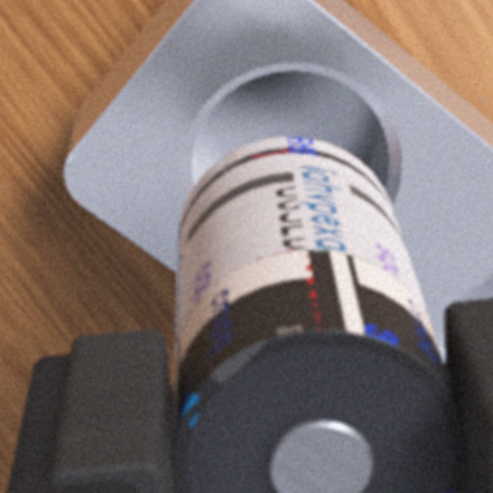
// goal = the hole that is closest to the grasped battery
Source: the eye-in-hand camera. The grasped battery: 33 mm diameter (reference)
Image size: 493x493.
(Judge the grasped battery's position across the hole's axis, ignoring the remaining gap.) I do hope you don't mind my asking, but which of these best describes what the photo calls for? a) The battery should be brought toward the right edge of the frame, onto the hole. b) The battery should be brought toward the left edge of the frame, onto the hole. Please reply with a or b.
a
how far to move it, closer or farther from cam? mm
farther, 3.1 mm
